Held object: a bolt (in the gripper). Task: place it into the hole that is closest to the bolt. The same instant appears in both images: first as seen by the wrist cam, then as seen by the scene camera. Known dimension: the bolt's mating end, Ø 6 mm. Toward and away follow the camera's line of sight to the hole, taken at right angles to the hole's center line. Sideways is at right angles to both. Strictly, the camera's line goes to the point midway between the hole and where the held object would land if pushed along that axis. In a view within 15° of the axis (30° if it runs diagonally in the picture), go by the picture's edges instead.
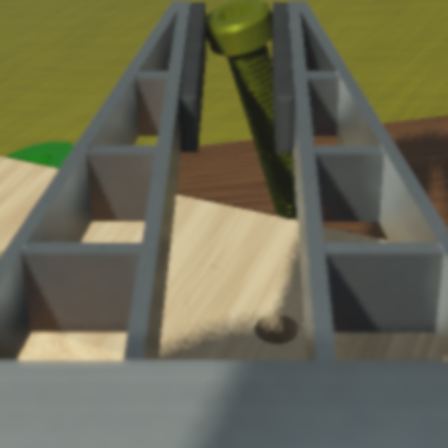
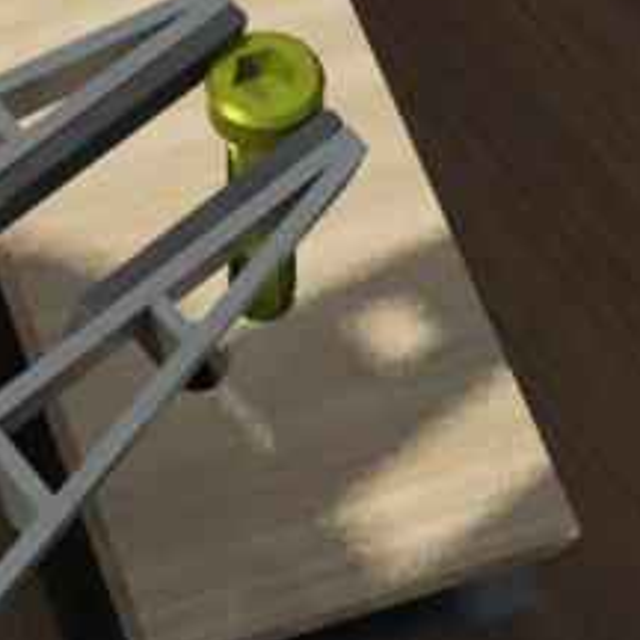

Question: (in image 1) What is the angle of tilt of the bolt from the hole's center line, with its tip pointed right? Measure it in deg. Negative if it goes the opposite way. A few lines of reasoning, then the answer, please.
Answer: Tip at x=295, y=208
30 mm back along its center line: x=240, y=30
If it were straight, that would be at x=299, y=21
The difference has a component of 58.5 px left
At about 7.42 px/mm, that's 58.5 / 7.42 = 7.9 mm
Its rear end leans asin(7.9 / 30) = 15° that way, so its tip points right
So: 15

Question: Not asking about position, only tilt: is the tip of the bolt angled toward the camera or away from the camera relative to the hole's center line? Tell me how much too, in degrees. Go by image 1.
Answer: Away, 2°

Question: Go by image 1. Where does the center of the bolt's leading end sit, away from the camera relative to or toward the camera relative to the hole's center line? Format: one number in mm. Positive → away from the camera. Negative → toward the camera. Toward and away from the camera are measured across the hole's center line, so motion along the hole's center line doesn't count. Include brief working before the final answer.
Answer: Image 1: tip at x=295, y=208, hole at x=276, y=328
Image 2: tip at x=261, y=294, hole at x=194, y=356
Let g be the gap along the axis, d the offset away from image 1's camera, and s the offset to the right in image 1
s ≈ 2.5 mm
In image 1 it looks 17.2 mm out along the axis: 0.76 g + 0.65 d - 0.01 s = 17.2
In image 2 it looks 7.6 mm out along the axis: 0.37 g + 0.86 d - 0.36 s = 7.6
Solving: g = 22.5 mm, d = 0.2 mm
So: 0.2
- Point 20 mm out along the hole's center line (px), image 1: x=278, y=222
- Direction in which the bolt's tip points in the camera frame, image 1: [0.26, 0.87, 0.42]
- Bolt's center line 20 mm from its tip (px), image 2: x=263, y=166
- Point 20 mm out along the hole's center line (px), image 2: x=236, y=282
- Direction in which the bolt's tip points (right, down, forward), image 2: [0.10, 0.64, 0.76]
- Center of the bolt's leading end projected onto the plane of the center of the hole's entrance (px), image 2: x=212, y=376
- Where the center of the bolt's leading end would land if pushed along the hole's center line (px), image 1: x=292, y=328

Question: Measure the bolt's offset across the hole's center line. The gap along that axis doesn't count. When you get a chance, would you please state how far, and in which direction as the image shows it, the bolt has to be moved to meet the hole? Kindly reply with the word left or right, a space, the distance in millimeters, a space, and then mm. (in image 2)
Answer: left 2.4 mm
